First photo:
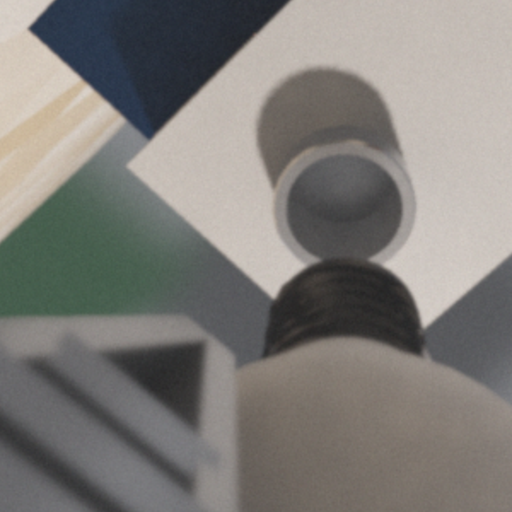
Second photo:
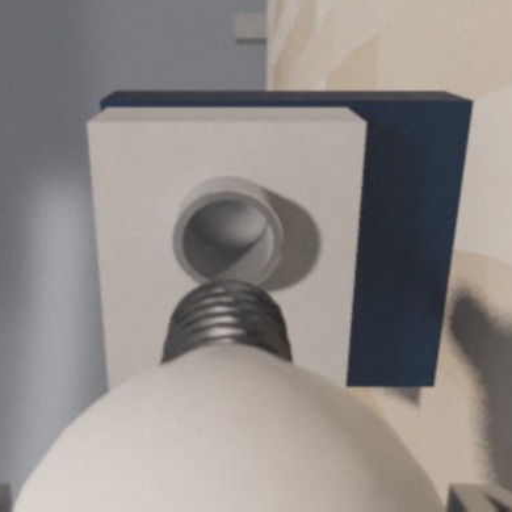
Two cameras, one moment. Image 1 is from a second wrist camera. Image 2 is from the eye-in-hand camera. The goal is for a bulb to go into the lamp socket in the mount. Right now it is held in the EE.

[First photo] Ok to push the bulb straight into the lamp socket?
Yes. It's lined up and straight, so push it straight in.
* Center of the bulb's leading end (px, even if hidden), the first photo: (345, 323)
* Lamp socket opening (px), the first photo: (344, 210)
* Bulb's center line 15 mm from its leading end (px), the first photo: (345, 410)
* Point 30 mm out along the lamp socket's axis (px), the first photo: (348, 305)
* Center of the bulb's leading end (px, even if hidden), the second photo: (226, 330)
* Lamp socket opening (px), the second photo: (227, 242)
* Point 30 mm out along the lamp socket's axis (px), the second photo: (226, 321)
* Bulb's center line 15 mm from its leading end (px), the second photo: (227, 398)
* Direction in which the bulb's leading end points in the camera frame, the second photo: [-0.01, -0.30, 0.95]
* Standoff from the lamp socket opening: 33 mm
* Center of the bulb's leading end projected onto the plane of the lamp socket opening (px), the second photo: (227, 240)
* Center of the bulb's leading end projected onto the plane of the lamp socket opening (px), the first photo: (342, 212)
